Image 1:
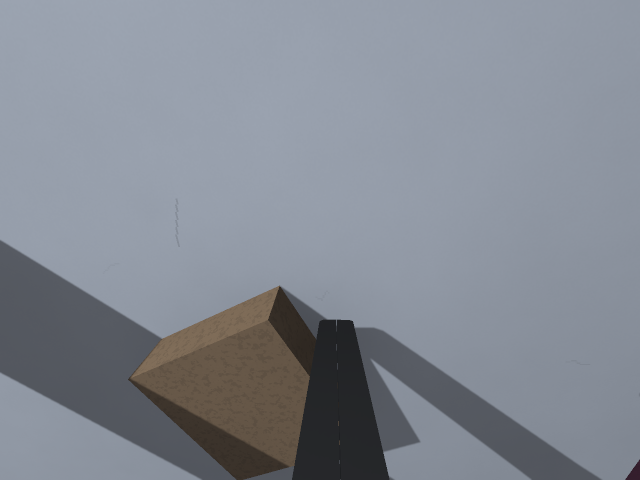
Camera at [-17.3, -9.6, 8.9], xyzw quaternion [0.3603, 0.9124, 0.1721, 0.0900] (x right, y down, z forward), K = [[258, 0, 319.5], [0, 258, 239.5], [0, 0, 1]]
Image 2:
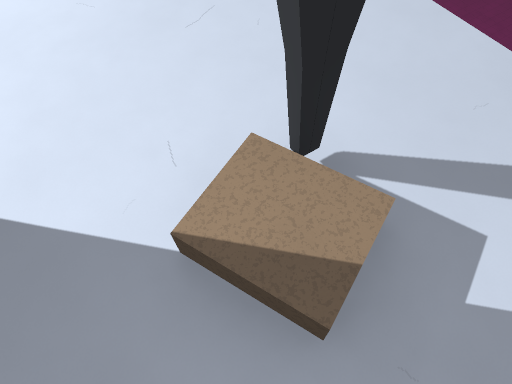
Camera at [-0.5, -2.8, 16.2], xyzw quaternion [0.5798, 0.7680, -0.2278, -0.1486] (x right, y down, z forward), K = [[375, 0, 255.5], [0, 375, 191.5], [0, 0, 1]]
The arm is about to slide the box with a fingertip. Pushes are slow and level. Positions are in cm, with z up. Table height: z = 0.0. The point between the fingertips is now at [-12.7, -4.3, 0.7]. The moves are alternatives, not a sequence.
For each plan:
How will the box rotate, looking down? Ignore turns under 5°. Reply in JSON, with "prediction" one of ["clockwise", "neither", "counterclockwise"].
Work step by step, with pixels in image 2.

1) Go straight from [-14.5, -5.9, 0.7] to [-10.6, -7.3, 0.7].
Center of mass: [283, 226]
Path: [282, 118] to [237, 169]
Looking along the push, its line passes 3.8 cm right of the center of mass.
Pushing on the right turns it counterclockwise.
Answer: {"prediction": "counterclockwise"}

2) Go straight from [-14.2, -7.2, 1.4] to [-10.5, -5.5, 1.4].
Center of mass: [283, 226]
Path: [258, 109] to [271, 170]
Looking along the push, its line passes 0.1 cm right of the center of mass.
The fingertip meets that side 40° from head-on, so it slides along it, and the force ends up right of the center of mass.
That turns it counterclockwise.
Answer: {"prediction": "counterclockwise"}
